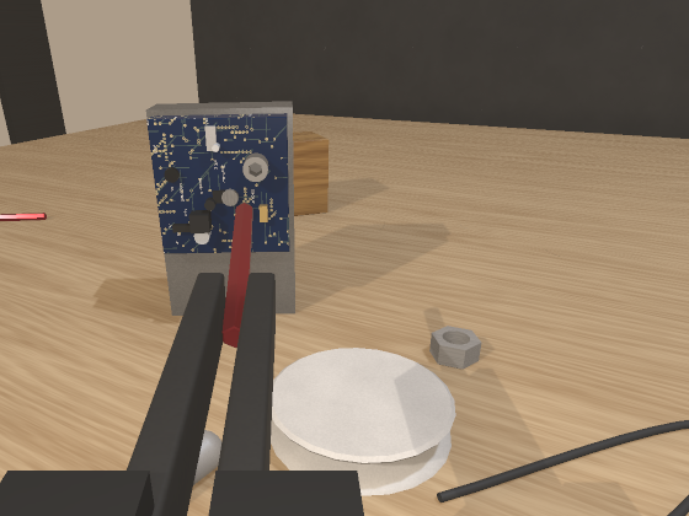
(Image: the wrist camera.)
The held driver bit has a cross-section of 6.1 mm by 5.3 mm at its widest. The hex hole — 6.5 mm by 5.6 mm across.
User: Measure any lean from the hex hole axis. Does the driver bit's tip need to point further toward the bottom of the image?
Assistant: Yes
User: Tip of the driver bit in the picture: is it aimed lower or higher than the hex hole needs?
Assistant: higher
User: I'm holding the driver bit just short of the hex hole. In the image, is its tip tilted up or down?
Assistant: Up
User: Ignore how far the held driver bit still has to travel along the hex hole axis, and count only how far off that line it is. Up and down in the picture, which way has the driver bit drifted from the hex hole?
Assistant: Up
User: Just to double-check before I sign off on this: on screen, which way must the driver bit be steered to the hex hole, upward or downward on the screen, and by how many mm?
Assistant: Downward, 1.9 mm
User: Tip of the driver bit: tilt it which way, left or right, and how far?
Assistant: 2° to the right
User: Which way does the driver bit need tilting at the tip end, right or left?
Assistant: Right
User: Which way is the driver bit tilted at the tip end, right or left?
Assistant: Left
